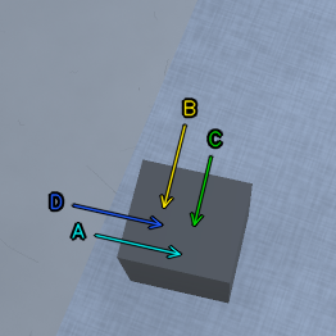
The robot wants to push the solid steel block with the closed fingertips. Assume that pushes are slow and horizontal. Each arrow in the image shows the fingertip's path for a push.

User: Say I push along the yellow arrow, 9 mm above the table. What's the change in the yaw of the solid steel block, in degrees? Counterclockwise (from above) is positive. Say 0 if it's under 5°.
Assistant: 15
